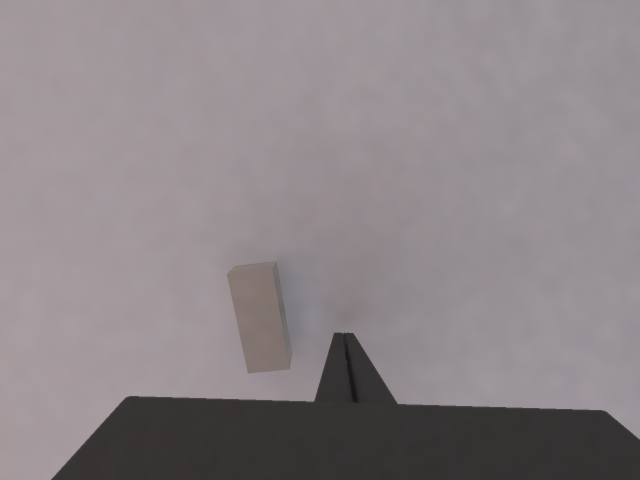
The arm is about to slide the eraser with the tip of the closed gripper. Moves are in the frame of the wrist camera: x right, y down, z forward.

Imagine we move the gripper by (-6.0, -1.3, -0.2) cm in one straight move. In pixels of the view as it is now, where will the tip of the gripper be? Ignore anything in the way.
(232, 312)

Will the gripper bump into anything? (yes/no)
yes
